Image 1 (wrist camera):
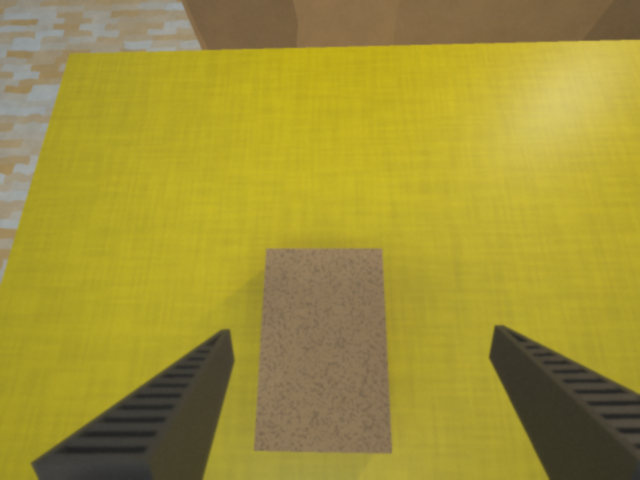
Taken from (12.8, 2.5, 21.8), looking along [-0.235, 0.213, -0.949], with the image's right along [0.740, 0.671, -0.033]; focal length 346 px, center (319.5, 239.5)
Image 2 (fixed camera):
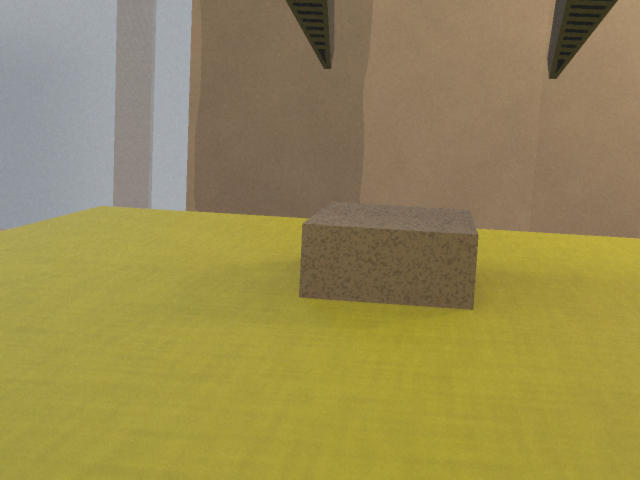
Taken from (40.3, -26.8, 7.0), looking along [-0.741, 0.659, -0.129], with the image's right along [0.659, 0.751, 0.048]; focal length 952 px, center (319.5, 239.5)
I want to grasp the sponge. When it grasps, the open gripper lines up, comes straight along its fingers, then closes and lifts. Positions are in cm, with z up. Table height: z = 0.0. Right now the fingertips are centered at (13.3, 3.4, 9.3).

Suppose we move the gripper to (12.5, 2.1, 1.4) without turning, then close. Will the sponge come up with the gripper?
Yes.
